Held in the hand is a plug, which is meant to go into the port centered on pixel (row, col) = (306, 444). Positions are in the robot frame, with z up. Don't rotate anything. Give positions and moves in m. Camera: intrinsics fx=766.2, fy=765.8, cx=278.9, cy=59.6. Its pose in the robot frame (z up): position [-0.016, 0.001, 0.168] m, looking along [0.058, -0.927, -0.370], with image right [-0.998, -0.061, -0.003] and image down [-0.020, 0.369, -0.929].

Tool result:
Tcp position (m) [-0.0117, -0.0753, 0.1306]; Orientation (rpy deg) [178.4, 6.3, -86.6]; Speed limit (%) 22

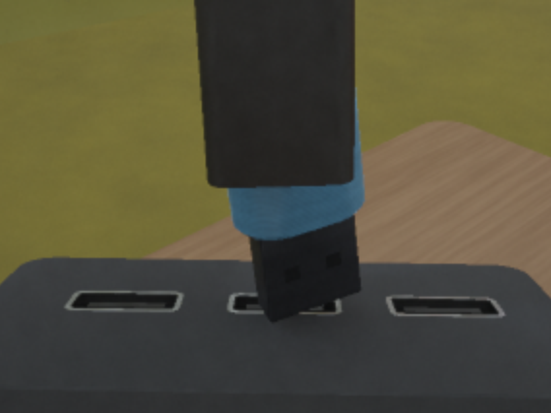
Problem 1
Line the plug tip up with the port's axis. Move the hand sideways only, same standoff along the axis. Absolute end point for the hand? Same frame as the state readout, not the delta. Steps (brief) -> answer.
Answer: Now at [-0.0117, -0.0753, 0.1306]
Move by [-0.0166, -0.0032, -0.0011]
x: -0.0117 - 0.0166 = -0.0283
y: -0.0753 - 0.0032 = -0.0785
z: 0.1306 - 0.0011 = 0.1295
Final answer: [-0.0283, -0.0785, 0.1295]
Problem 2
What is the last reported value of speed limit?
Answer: 22%
